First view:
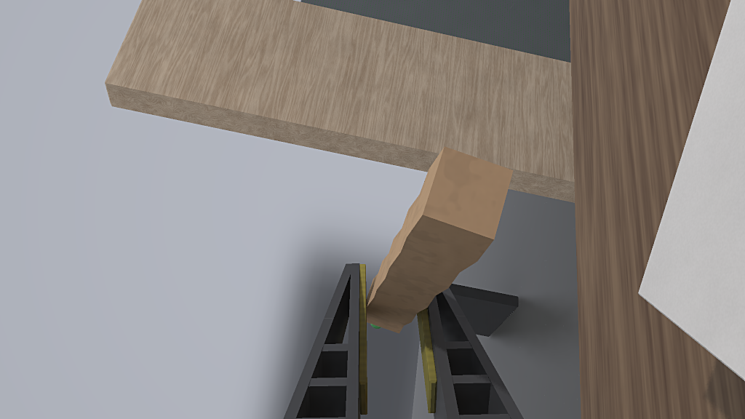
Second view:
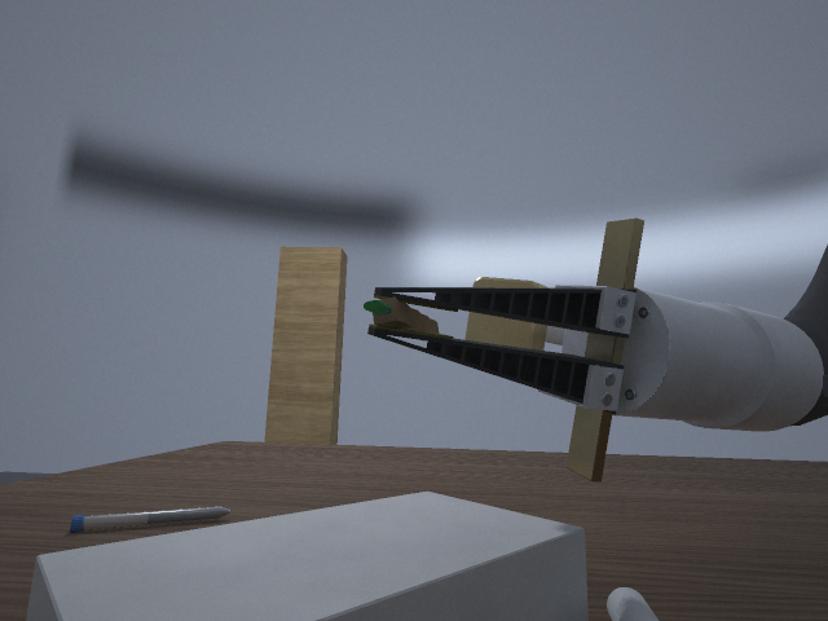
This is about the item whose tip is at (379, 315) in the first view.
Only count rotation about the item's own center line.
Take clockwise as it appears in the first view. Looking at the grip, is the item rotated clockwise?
yes
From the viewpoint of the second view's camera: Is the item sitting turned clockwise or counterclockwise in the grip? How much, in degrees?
19° counterclockwise
